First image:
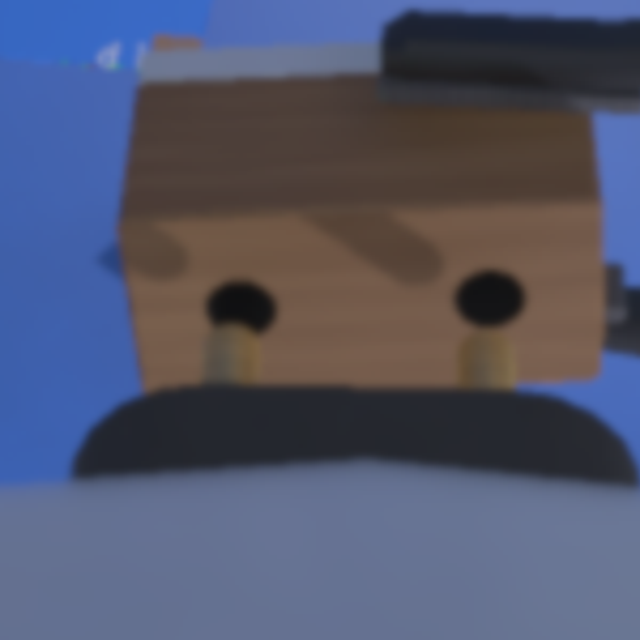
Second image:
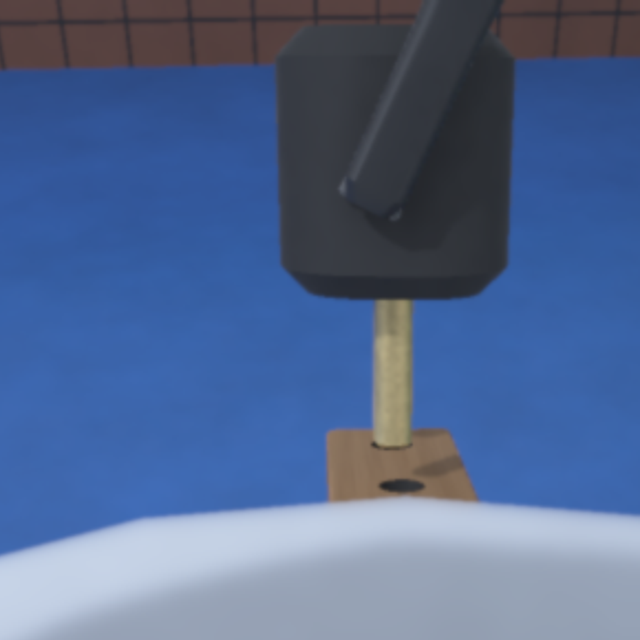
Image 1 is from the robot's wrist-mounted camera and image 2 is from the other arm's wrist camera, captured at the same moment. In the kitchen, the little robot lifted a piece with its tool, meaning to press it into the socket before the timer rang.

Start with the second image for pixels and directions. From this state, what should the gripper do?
Twist the piece 4° counterclockwise, as seen from its rear end. Then guide it straight in.
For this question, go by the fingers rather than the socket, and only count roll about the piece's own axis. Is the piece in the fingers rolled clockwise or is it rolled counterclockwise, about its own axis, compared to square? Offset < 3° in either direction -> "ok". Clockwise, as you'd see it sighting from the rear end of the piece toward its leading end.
ok
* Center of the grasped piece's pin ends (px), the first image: (358, 347)
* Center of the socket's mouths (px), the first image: (365, 304)
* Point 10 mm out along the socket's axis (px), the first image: (364, 386)
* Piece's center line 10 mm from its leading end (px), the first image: (357, 431)
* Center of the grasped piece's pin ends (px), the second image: (393, 425)
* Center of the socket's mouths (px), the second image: (396, 463)
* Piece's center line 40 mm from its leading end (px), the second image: (395, 81)
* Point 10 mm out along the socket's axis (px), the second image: (396, 385)
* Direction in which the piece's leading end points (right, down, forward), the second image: [-0.01, 0.93, 0.36]
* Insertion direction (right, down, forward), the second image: [0.00, 0.93, 0.36]
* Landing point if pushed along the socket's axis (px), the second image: (393, 462)
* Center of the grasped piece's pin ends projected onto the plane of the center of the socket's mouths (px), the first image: (359, 307)
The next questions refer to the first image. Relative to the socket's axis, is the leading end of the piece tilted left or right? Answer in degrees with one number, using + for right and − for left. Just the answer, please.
0
